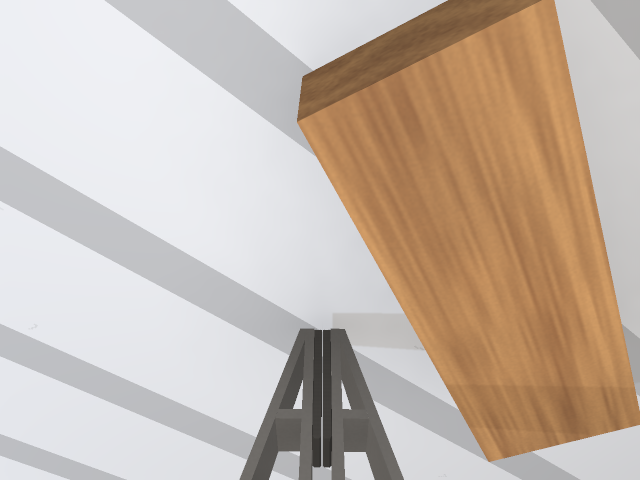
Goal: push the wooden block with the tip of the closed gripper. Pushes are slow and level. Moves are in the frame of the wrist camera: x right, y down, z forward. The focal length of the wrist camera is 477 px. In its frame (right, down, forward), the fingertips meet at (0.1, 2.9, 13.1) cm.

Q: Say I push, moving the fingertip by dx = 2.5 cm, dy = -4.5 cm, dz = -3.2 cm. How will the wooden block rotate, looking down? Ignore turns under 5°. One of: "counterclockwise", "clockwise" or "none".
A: clockwise
